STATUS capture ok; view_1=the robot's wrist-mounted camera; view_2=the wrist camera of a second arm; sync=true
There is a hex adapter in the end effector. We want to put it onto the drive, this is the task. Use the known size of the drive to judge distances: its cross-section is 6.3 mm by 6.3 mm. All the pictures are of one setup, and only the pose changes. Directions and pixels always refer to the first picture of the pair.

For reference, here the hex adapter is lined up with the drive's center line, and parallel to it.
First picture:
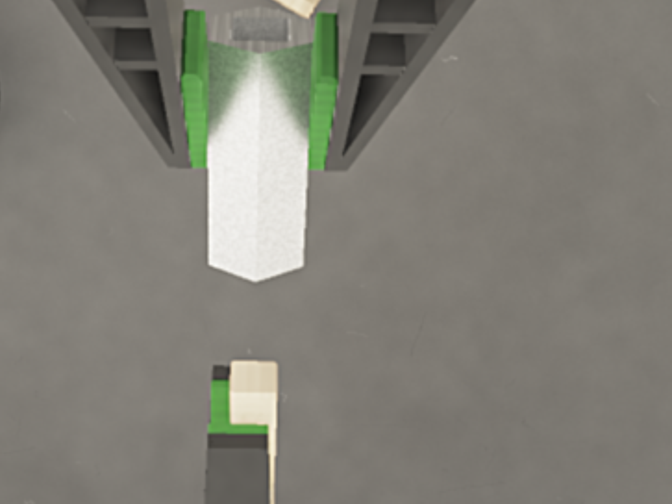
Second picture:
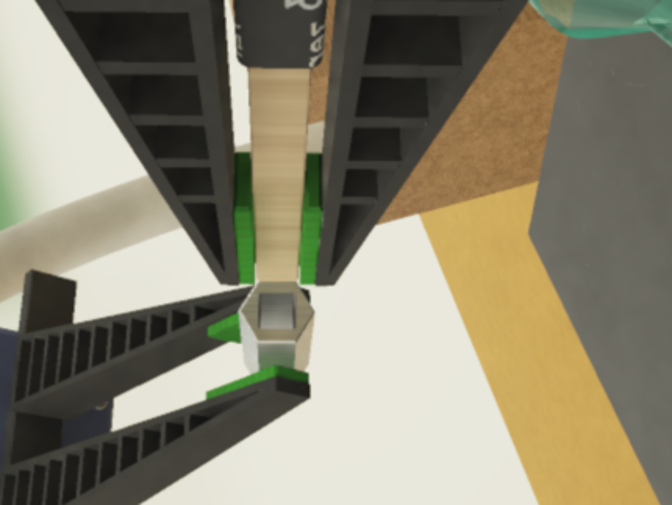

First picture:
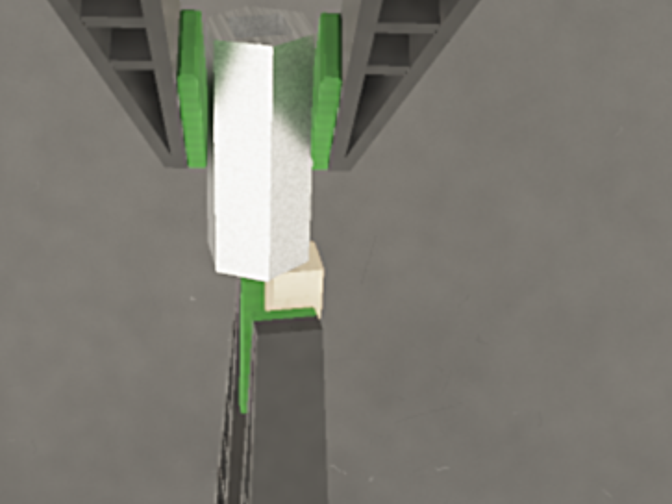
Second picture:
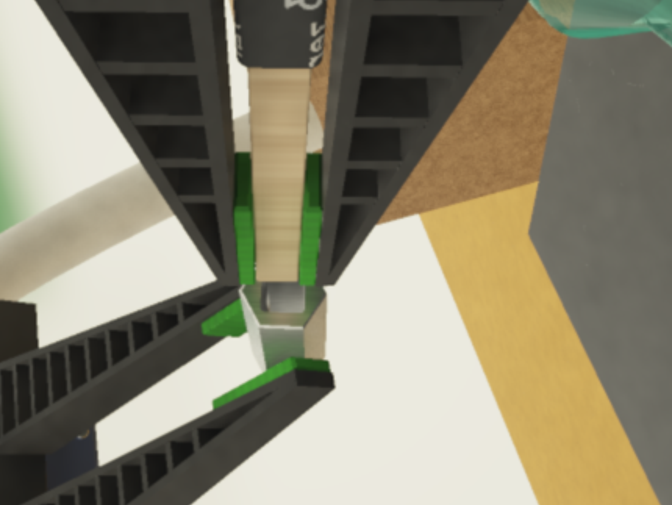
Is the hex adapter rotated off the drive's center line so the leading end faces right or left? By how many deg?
right, 1°
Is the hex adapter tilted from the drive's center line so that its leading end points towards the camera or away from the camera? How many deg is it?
towards, 2°
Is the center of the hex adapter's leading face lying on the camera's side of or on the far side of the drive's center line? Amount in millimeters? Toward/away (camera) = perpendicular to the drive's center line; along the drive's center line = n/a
0.0 mm
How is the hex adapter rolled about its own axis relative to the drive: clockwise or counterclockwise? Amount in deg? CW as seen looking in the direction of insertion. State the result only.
counterclockwise, 3°
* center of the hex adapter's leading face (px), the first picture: (257, 253)
